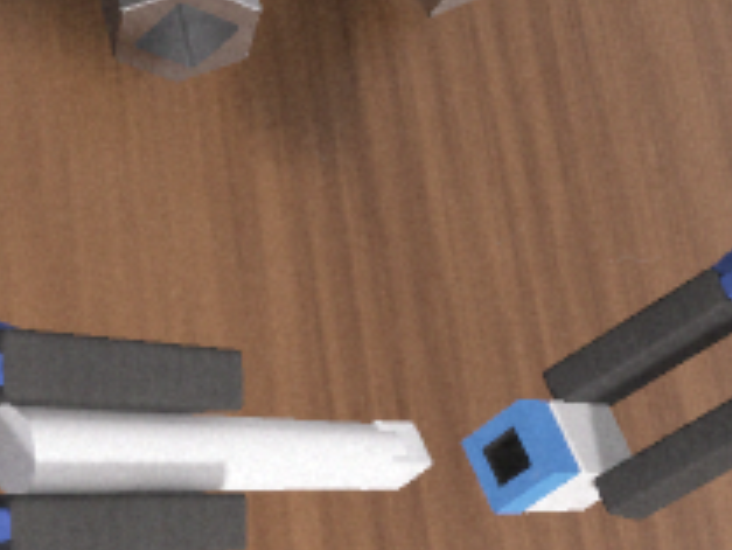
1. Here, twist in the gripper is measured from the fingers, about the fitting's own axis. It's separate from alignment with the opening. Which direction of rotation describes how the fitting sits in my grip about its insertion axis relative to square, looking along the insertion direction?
Counterclockwise
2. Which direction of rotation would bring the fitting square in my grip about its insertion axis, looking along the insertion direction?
Clockwise
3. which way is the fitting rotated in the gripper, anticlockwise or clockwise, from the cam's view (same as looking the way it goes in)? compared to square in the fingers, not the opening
anticlockwise
